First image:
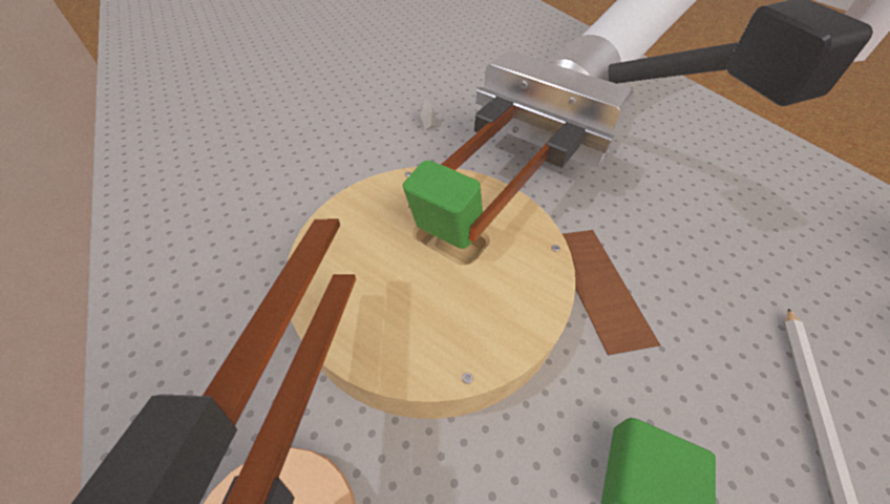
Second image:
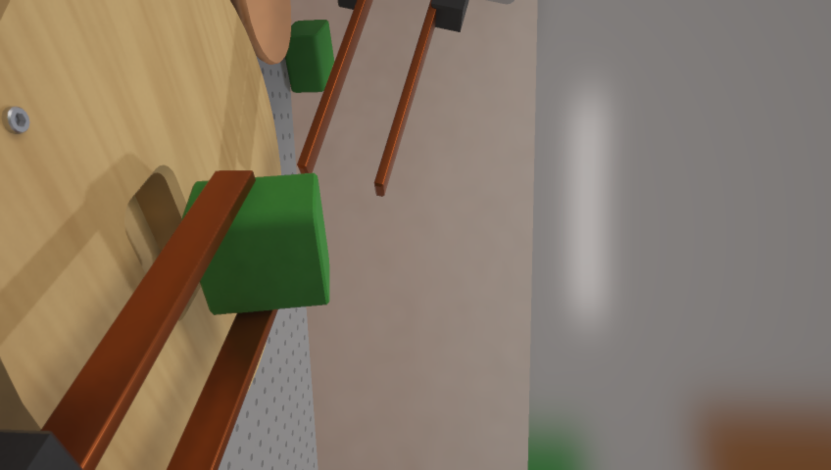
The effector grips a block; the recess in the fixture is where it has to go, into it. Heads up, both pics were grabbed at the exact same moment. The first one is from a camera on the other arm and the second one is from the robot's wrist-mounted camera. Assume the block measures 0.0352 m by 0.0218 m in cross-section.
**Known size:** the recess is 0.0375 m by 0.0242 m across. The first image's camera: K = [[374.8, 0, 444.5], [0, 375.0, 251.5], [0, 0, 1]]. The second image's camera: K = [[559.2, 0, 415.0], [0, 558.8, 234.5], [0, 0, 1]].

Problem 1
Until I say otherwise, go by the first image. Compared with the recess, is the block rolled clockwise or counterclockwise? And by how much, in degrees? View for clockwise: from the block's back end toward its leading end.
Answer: 0°
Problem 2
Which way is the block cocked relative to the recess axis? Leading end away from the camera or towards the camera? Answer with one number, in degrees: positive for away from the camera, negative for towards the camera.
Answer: 8
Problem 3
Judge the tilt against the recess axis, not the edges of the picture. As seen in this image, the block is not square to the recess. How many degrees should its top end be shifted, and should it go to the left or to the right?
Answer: 9 degrees, to the right
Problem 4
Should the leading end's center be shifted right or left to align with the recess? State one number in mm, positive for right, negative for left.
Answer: 1
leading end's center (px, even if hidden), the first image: (449, 224)
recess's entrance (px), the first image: (450, 236)
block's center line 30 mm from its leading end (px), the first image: (441, 188)
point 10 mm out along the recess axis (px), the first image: (451, 224)
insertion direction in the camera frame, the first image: [-0.02, 0.63, 0.78]
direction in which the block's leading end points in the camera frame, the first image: [0.14, 0.51, 0.85]
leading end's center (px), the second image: (203, 249)
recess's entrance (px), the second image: (171, 245)
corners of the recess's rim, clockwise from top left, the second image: (166, 164), (207, 266), (175, 323), (123, 217)
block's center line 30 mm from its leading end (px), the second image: (312, 240)
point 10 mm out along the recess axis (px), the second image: (205, 245)
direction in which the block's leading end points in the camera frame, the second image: [-0.99, 0.08, -0.09]
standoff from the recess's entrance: 9 mm
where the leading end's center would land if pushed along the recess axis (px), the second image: (172, 249)
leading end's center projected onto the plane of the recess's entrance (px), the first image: (448, 234)
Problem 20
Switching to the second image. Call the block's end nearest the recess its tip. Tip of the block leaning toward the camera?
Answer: Yes
